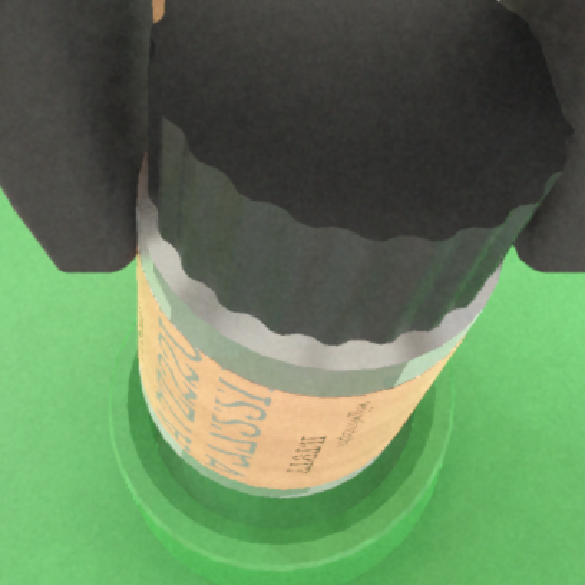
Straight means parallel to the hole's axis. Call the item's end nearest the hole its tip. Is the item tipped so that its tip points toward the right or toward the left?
Its tip points toward the left.

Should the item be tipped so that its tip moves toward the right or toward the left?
Its tip should move toward the right.

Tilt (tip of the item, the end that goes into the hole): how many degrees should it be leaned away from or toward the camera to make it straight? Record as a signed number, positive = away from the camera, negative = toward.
-4°
